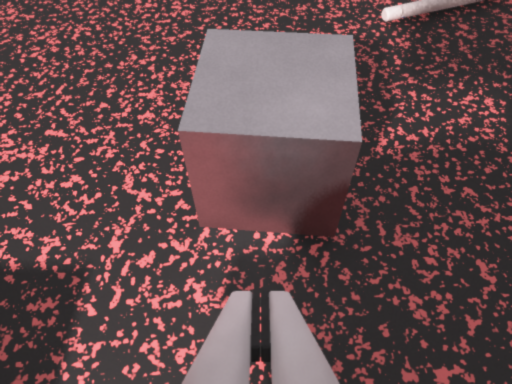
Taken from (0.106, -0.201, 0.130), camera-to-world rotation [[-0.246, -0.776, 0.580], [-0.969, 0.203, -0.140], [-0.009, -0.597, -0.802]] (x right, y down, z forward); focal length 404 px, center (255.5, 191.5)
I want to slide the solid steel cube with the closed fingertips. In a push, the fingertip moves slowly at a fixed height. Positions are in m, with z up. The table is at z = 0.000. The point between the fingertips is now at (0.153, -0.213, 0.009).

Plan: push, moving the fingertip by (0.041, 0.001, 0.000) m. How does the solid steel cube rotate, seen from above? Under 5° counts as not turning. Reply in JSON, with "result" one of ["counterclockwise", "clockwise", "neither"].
{"result": "clockwise"}

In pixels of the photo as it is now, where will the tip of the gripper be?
(229, 195)
